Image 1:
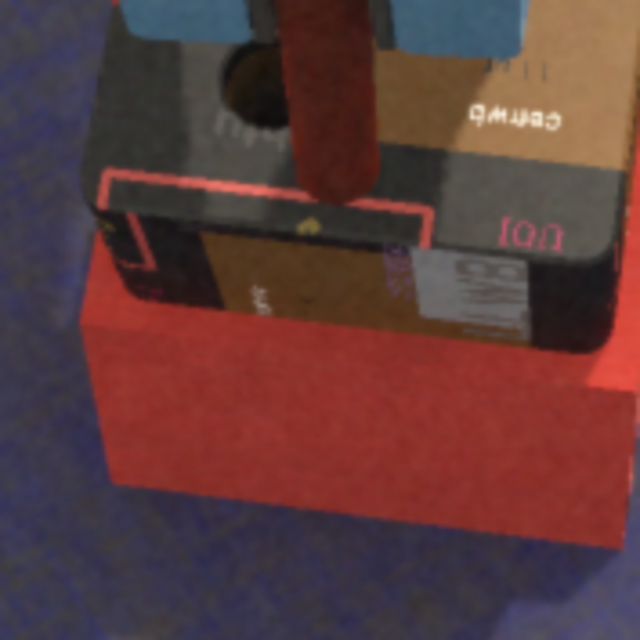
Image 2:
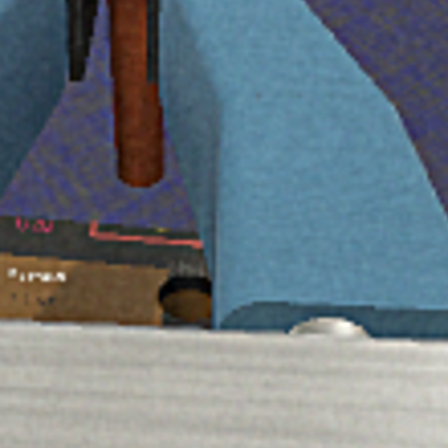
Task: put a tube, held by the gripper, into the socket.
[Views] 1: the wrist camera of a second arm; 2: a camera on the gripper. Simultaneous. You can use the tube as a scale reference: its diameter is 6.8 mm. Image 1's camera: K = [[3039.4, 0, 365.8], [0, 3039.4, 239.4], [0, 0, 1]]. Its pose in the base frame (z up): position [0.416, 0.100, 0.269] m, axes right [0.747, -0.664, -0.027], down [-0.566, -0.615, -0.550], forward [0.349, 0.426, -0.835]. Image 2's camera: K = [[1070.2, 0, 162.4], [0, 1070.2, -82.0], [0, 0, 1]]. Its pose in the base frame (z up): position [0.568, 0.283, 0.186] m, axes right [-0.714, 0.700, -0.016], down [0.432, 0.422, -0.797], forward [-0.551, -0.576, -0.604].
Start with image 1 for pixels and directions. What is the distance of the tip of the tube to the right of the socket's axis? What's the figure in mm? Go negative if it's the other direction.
+3.6

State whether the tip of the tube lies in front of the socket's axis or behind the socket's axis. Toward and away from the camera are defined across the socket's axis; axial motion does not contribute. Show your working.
Image 1: tip at [337, 166], socket at [272, 79]
Image 2: tip at [140, 171], socket at [189, 294]
Let g be the gap along the axis, d the offset away from image 1's camera, and s the offset to the right in image 1
s ≈ 3.6 mm
In image 1 it looks -8.1 mm out along the axis: 0.39 g + 0.92 d - 0.02 s = -8.1
In image 2 it looks 16.0 mm out along the axis: 0.74 g - 0.65 d - 0.2 s = 16.0
Solving: g = 10.9 mm, d = -13.3 mm
=> in front

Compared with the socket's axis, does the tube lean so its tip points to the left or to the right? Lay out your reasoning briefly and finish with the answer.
Tip at [337, 166]
20 mm back along its center line: [328, 62]
If it were straight, that would be at [317, 71]
The difference has a component of 12.7 px to the right
At about 13.39 px/mm, that's 12.7 / 13.39 = 0.9 mm
Its back end leans asin(0.9 / 20) = 3° that way, so its tip points to the left
=> left

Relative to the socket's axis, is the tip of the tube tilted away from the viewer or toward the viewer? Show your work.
If it were straight, the tube would be seen about 21° from end-on
It's seen about 23° from end-on
Its back end leans 23 - 21 = 2° away from the viewer, so its tip points toward the viewer
=> toward
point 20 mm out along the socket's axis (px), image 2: [193, 170]
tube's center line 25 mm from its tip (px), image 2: [133, 17]
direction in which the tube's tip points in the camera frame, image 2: [0.03, 0.90, 0.43]
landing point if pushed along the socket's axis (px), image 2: [140, 234]
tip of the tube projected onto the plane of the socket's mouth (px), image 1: [346, 212]

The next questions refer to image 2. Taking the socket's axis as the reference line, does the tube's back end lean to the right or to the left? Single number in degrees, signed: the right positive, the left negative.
-2
